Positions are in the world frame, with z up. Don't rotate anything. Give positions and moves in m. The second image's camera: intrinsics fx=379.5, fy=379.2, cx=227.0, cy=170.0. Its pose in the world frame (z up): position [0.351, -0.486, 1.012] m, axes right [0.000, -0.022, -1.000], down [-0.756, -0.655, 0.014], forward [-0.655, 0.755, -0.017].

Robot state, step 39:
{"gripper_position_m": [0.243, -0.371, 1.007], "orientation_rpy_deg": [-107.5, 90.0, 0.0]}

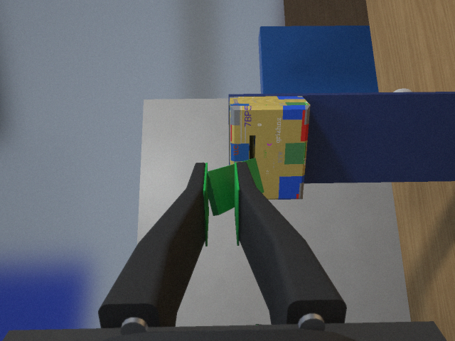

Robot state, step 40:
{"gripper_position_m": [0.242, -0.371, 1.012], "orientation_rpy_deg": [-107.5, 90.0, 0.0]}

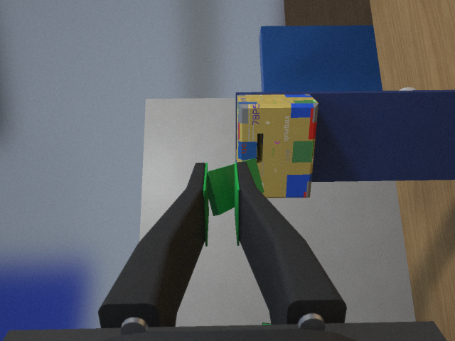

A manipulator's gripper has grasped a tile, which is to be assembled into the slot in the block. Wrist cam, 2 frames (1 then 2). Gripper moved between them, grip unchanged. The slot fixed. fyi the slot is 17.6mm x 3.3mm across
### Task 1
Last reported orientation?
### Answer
[-107.5, 90.0, 0.0]
